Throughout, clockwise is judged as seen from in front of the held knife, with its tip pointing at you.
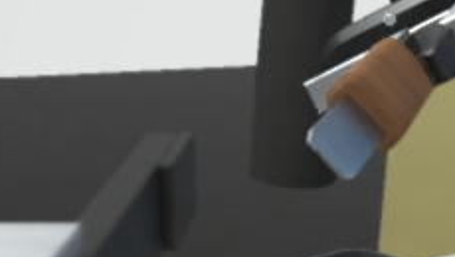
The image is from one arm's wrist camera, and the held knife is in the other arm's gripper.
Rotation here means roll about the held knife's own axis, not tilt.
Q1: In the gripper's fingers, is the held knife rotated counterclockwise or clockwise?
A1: counterclockwise
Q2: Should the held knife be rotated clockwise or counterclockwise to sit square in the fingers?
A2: clockwise
